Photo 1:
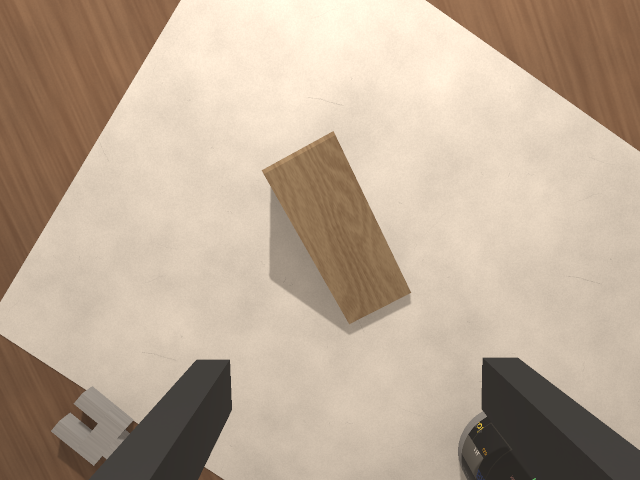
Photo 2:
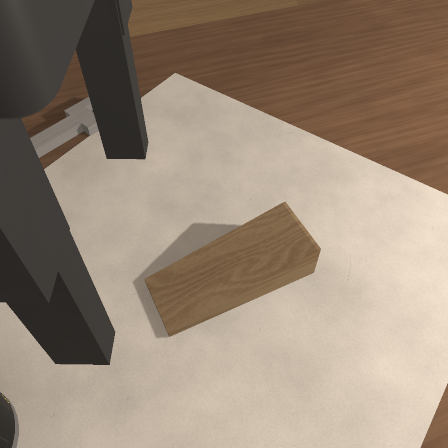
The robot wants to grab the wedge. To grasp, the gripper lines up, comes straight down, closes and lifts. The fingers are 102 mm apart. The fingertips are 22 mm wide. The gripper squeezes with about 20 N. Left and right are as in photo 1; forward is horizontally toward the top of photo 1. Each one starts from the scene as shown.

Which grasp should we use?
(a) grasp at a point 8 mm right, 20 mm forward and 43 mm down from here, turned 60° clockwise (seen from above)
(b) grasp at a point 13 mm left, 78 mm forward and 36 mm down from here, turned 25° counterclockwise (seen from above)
(b)

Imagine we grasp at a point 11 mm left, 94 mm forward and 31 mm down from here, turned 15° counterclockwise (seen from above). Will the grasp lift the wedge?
Yes.

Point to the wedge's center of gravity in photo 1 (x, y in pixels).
(330, 215)
